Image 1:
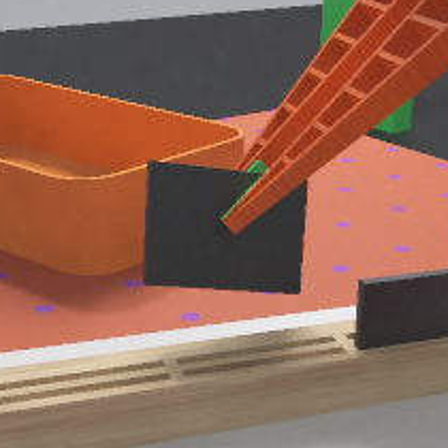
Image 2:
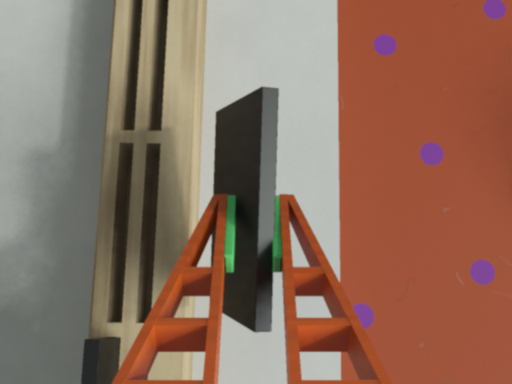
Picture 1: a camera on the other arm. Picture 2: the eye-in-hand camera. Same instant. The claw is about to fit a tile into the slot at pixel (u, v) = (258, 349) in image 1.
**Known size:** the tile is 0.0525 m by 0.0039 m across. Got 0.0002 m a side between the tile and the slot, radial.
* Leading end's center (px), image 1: (223, 289)
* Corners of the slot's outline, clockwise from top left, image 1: (174, 358), (332, 335), (337, 341), (178, 364)
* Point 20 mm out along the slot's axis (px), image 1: (258, 290)
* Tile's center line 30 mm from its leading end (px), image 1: (229, 194)
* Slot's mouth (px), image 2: (148, 230)
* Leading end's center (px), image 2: (219, 208)
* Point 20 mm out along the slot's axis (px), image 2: (135, 218)
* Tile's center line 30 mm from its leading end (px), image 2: (255, 208)
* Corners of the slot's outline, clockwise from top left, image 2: (146, 143), (160, 143), (150, 323), (135, 323)
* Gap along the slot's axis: 12.1 mm
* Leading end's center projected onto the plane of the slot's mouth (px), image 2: (221, 215)
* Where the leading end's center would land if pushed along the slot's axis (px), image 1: (224, 323)

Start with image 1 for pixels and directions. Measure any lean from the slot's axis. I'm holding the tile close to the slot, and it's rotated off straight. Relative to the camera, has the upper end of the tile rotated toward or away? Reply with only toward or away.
away

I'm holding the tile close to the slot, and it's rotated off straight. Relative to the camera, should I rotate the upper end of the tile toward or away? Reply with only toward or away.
toward

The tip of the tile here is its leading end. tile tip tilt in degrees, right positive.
-3.8

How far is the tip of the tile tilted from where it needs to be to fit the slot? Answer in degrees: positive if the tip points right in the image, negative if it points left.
-3.8°

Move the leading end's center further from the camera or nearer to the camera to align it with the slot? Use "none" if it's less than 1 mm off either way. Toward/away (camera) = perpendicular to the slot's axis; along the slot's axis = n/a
Nearer

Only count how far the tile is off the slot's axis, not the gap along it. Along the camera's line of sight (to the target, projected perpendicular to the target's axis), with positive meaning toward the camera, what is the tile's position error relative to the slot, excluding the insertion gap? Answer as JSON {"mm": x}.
{"mm": -18.7}

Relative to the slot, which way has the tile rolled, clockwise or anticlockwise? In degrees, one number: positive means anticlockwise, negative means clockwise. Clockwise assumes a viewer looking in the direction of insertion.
+1.1
